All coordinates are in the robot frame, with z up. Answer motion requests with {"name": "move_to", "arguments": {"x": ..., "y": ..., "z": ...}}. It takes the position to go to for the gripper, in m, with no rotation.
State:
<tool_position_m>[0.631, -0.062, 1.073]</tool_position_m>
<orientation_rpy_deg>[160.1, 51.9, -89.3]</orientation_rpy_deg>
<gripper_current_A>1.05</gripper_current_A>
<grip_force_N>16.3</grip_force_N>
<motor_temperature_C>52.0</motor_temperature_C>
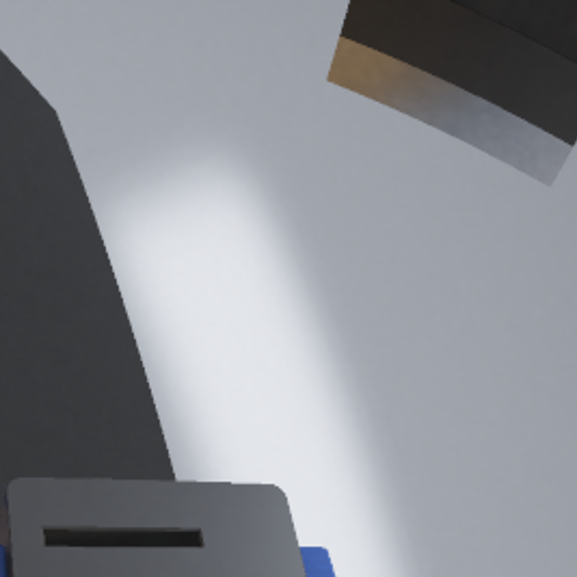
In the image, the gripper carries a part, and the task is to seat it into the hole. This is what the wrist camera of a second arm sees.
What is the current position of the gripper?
[0.631, -0.062, 1.073]
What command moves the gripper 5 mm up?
{"name": "move_to", "arguments": {"x": 0.631, "y": -0.062, "z": 1.078}}
